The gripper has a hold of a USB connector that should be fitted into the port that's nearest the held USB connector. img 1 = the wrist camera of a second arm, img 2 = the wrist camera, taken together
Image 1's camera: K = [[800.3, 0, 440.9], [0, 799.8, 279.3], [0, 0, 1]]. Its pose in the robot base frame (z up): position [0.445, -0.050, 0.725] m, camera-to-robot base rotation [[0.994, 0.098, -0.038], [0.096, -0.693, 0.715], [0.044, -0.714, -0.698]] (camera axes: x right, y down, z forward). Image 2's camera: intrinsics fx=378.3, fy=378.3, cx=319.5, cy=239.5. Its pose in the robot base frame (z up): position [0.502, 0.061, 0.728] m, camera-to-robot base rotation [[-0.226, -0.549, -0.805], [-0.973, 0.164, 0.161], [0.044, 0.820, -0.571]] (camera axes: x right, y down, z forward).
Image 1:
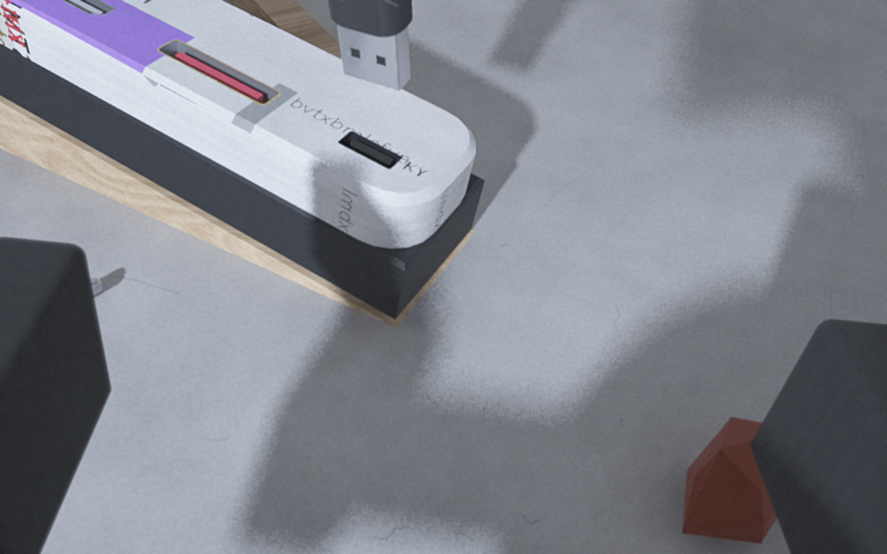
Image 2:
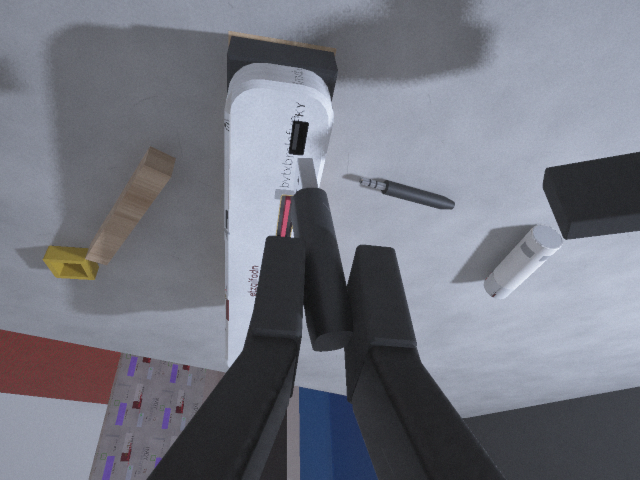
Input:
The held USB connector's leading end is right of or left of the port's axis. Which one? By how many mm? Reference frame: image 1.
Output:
0.5 mm left
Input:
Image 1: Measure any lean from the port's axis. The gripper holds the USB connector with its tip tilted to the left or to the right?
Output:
The tip is tilted to the right.
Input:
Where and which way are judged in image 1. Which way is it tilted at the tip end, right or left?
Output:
right
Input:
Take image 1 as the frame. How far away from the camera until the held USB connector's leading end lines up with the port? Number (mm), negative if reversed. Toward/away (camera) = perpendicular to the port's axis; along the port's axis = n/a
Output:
0.5
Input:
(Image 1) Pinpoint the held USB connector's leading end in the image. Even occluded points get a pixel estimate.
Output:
(377, 76)
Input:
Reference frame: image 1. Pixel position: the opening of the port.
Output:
(370, 149)
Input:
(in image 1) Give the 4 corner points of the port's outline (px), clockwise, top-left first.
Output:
(336, 142), (351, 130), (403, 157), (389, 170)
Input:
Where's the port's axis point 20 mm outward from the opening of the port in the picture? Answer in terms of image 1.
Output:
(381, 65)
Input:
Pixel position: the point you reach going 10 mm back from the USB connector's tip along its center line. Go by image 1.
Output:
(372, 29)
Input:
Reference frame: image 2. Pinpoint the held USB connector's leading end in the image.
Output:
(302, 172)
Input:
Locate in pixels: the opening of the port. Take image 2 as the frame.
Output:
(298, 138)
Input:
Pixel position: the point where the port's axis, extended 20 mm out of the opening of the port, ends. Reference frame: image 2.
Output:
(300, 176)
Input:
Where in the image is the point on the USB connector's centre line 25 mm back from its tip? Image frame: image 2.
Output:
(315, 242)
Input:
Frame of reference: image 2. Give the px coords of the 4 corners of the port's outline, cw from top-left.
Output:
(292, 120), (309, 122), (303, 155), (288, 154)
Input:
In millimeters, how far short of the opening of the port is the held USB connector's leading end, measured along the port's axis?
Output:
17.8 mm
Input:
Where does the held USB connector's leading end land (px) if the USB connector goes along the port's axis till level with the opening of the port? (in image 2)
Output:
(300, 139)
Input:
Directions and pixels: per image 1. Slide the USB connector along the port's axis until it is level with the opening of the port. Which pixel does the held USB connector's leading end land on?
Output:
(367, 150)
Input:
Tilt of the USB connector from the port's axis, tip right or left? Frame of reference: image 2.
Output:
Left
